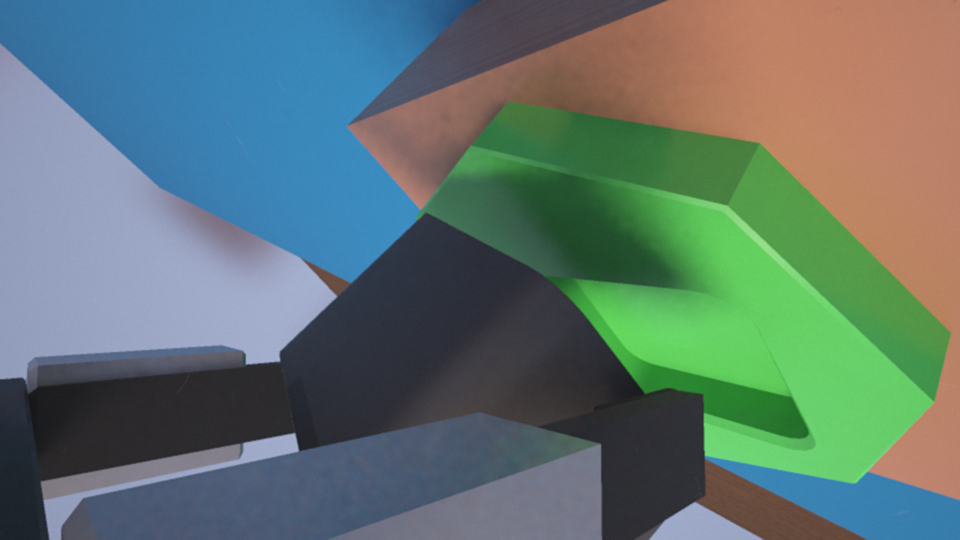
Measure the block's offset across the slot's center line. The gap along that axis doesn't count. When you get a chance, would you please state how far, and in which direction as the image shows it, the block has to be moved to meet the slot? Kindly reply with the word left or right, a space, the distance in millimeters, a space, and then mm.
right 23.5 mm
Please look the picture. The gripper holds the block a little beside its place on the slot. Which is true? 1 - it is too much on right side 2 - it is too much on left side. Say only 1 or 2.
2
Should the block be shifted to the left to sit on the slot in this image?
No
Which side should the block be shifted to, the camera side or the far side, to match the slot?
The far side, 31.1 mm.
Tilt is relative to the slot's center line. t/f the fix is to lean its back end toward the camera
true
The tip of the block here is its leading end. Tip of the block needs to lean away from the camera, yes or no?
Yes
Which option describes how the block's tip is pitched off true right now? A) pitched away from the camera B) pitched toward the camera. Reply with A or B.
B
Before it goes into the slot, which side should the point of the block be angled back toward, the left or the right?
It should be angled back toward the left.
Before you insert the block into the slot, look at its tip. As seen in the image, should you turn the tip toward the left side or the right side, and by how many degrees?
The left side, 13 degrees
